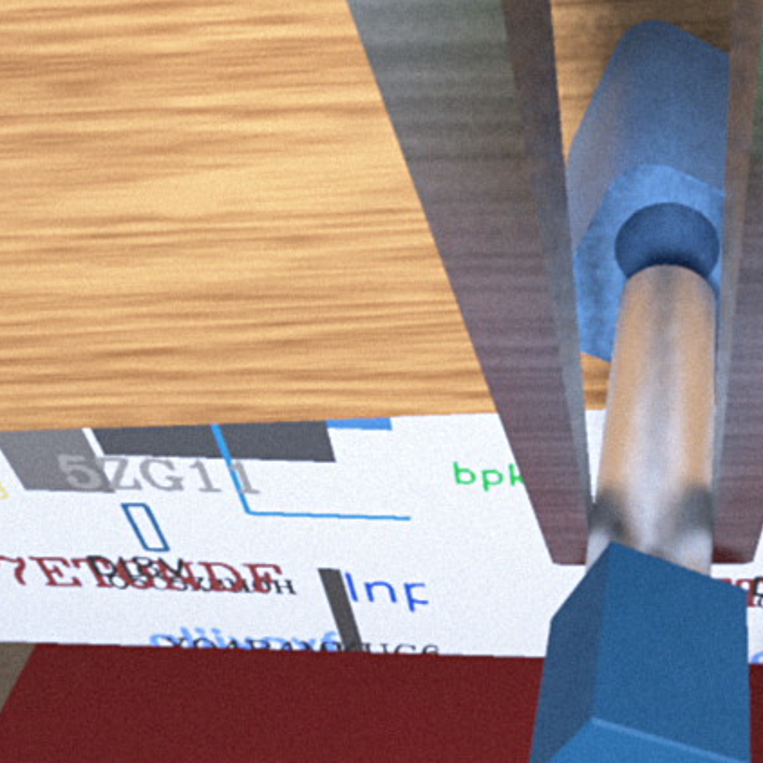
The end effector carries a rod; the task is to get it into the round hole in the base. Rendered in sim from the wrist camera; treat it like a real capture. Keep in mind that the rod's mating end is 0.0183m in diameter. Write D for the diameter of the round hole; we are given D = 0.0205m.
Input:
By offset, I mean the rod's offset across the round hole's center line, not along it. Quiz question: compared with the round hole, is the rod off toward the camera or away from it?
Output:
Away from it

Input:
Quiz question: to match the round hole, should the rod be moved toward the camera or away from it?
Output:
Toward it

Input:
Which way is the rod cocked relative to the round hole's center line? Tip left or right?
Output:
right

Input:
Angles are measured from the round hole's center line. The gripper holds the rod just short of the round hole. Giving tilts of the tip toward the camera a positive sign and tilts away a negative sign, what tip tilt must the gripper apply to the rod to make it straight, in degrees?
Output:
-2°

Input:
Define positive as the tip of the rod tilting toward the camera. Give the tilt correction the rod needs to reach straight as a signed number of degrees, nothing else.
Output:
-2
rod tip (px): (667, 306)
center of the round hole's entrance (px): (667, 250)
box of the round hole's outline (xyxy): [614, 202, 719, 294]
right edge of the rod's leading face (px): (715, 307)
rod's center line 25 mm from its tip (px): (660, 395)
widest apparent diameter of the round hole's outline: 105 px
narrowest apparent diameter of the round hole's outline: 91 px
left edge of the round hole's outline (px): (614, 251)
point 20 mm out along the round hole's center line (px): (667, 311)

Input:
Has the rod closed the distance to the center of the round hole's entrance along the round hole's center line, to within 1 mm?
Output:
no
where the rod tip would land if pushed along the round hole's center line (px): (666, 268)
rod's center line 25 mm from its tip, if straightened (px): (668, 392)
